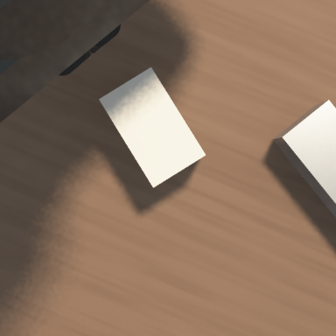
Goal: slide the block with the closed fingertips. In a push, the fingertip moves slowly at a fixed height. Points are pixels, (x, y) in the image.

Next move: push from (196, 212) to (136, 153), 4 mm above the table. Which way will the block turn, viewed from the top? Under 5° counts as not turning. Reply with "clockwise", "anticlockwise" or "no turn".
clockwise
